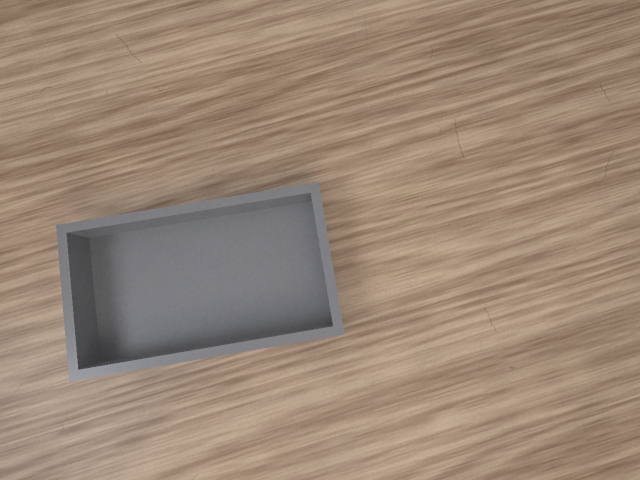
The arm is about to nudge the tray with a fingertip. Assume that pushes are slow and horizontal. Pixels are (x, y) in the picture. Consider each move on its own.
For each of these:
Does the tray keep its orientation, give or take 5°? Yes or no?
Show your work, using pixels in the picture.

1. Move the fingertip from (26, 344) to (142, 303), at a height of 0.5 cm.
Center of mass: (206, 279)
The line of the push goes through the center of mass.
That leaves almost no lever to turn it.
Answer: Yes

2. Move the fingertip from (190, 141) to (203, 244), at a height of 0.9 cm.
Center of mass: (206, 279)
Looking along the push, its line passes 0.1 cm left of the center of mass.
That leaves almost no lever to turn it.
Answer: Yes

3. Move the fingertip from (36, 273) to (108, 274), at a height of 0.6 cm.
Center of mass: (206, 279)
Looking along the push, its line passes 0.2 cm left of the center of mass.
That leaves almost no lever to turn it.
Answer: Yes

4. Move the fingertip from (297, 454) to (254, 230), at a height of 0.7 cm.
Center of mass: (206, 279)
Looking along the push, its line passes 2.5 cm right of the center of mass.
Pushing on the right turns it counterclockwise.
Answer: No

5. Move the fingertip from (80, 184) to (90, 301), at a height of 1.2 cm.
Center of mass: (206, 279)
Looking along the push, its line passes 4.8 cm right of the center of mass.
Pushing on the right turns it counterclockwise.
Answer: No

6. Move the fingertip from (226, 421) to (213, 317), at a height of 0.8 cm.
Center of mass: (206, 279)
Looking along the push, its line passes 0.1 cm right of the center of mass.
That leaves almost no lever to turn it.
Answer: Yes

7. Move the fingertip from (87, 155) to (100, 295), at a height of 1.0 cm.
Center of mass: (206, 279)
Looking along the push, its line passes 4.5 cm right of the center of mass.
Pushing on the right turns it counterclockwise.
Answer: No

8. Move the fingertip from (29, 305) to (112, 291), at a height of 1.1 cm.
Center of mass: (206, 279)
Looking along the push, its line passes 0.1 cm left of the center of mass.
That leaves almost no lever to turn it.
Answer: Yes
